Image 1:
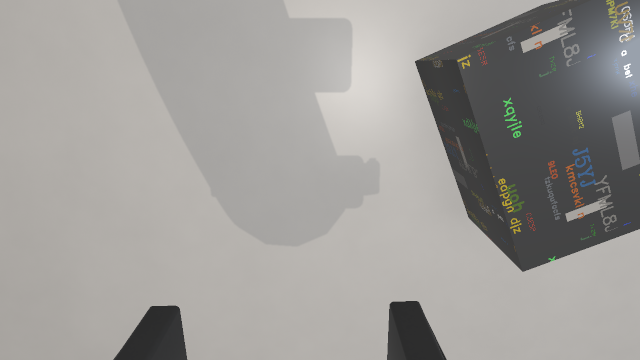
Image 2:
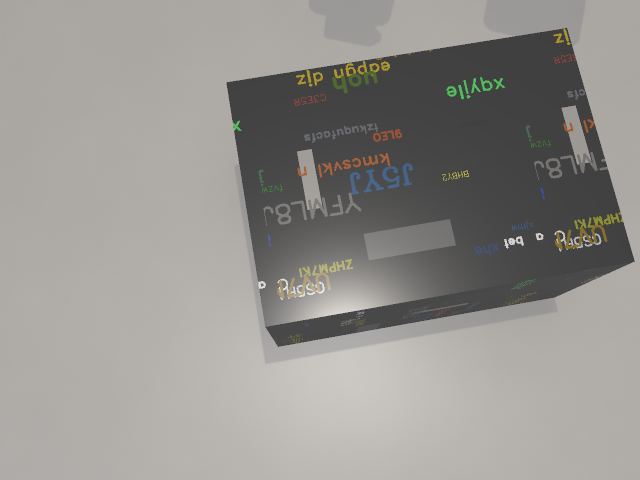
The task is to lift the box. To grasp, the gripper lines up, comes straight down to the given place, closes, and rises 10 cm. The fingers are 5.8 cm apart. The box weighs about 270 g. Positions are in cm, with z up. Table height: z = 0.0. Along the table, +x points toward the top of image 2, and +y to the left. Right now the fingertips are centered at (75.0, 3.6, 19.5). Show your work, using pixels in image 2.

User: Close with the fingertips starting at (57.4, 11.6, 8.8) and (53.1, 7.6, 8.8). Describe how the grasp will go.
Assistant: Open fingertips: (209, 227) and (320, 347)
Their height above the table: 8.8 cm
Way in: clear.
Between the pads: nothing. They close 0.3 cm short of it.
Answer: The fingers miss it, and close on air.
